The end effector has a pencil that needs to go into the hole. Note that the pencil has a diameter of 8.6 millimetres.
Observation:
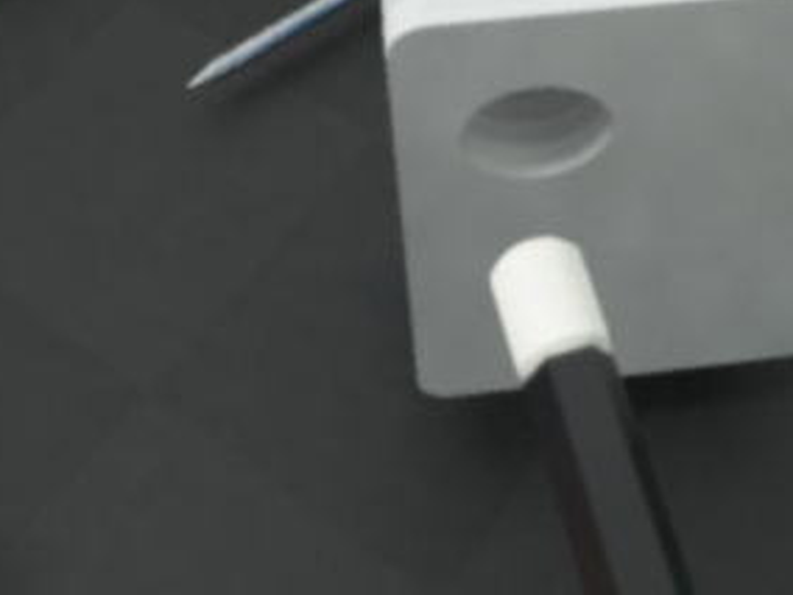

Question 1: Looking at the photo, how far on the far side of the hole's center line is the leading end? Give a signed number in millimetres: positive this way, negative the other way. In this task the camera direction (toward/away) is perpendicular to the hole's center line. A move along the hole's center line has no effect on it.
-1
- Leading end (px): (532, 258)
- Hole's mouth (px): (536, 133)
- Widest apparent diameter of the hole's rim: 154 px
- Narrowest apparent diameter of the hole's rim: 88 px
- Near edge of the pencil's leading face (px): (530, 240)
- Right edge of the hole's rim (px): (612, 122)
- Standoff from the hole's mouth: 14 mm
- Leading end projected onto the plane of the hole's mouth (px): (516, 132)
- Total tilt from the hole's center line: 10 deg
